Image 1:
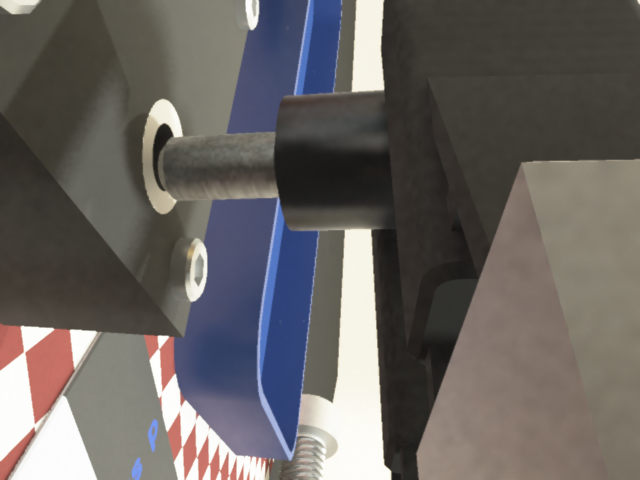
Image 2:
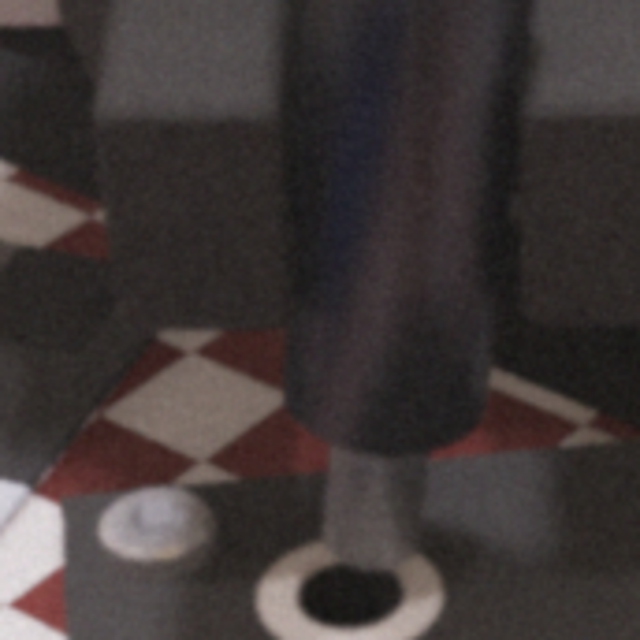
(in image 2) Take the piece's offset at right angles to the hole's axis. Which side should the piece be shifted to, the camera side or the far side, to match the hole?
The camera side, 2 mm.
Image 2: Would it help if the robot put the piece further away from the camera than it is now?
No
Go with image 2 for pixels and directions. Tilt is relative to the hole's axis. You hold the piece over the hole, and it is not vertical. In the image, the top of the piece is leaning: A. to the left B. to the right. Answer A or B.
B
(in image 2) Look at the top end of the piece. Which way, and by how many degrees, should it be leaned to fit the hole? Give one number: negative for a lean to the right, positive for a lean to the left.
+6°
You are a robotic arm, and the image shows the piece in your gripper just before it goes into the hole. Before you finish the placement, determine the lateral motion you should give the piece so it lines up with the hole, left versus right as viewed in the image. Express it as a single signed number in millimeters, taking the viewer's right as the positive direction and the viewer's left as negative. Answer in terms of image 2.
-1 mm
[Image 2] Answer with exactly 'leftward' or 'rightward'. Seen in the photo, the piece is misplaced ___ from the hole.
rightward
